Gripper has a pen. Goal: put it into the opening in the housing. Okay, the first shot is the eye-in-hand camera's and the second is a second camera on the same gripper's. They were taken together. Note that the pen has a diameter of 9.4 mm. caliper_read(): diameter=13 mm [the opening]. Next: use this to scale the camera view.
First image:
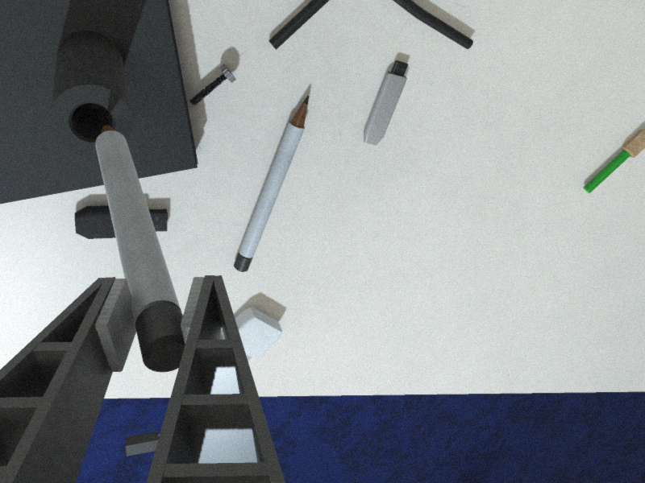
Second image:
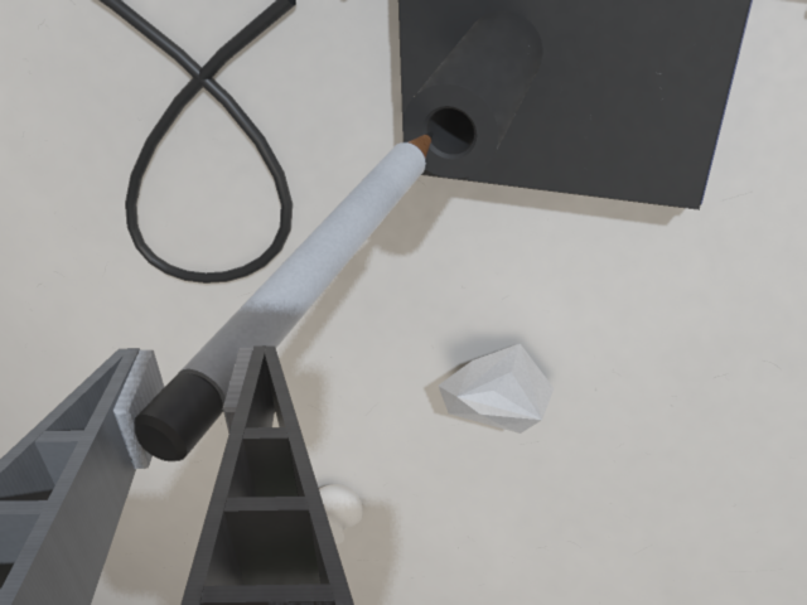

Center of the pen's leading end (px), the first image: [105, 124]
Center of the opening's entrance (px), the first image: [92, 122]
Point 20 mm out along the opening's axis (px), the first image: [93, 147]
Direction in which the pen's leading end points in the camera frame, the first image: [-0.39, -0.54, 0.75]
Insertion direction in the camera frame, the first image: [-0.32, -0.55, 0.77]
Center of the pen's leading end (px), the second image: [431, 133]
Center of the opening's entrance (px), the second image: [449, 133]
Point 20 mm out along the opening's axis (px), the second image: [427, 166]
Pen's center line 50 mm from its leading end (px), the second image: [347, 227]
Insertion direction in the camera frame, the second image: [0.32, -0.58, 0.75]
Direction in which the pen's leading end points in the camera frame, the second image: [0.38, -0.57, 0.73]
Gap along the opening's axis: 2 mm
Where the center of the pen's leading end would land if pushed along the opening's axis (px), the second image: [434, 130]
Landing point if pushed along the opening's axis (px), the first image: [105, 121]

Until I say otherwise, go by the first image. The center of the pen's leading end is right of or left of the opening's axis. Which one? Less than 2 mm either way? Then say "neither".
Right

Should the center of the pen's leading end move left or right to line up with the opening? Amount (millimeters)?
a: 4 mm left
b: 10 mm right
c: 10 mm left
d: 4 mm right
a

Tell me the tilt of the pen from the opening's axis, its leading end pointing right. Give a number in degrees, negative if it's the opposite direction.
-4

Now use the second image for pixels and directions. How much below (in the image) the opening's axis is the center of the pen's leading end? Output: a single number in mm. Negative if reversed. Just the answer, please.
0
